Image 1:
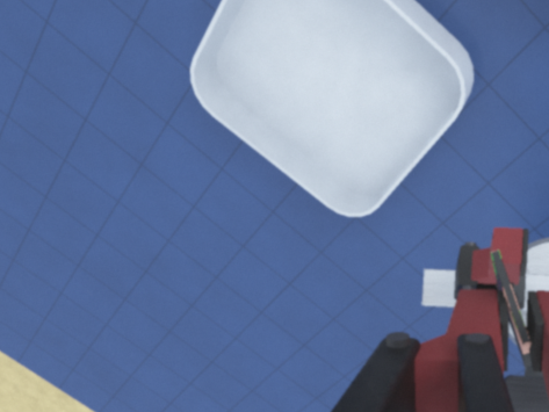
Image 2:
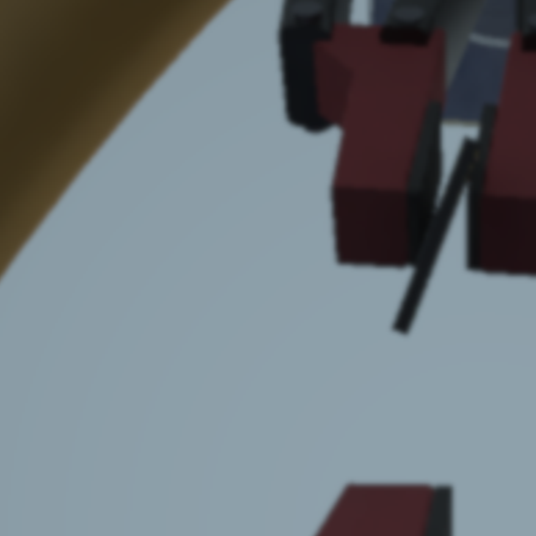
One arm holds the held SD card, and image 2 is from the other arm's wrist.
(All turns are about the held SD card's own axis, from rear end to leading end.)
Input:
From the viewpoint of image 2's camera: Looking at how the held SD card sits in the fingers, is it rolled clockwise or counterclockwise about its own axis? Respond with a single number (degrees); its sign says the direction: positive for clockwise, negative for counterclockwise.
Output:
+18.2
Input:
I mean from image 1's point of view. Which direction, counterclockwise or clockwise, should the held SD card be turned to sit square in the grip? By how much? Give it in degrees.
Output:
18.2° clockwise
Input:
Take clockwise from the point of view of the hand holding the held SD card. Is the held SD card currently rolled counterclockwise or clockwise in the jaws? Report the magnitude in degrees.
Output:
18.2° counterclockwise
